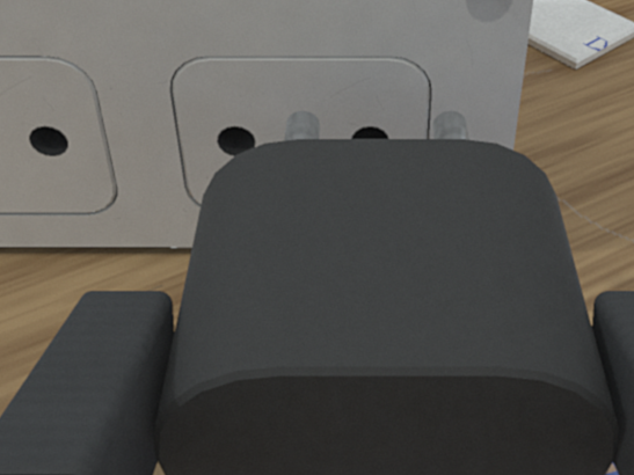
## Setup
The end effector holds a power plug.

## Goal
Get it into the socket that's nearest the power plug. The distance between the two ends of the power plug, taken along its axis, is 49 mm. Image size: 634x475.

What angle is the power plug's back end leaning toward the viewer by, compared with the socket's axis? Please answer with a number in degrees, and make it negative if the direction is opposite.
0
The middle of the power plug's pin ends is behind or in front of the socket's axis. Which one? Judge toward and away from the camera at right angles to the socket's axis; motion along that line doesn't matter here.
In front
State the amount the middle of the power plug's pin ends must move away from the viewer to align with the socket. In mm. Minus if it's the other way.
9.0
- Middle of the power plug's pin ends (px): [376, 122]
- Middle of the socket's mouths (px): [303, 141]
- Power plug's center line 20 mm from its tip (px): [379, 228]
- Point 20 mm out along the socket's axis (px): [295, 240]
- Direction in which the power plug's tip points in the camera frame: [0.00, -0.61, 0.80]
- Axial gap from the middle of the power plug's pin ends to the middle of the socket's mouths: 7.1 mm
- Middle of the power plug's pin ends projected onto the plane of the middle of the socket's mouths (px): [375, 91]
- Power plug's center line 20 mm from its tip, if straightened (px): [379, 228]
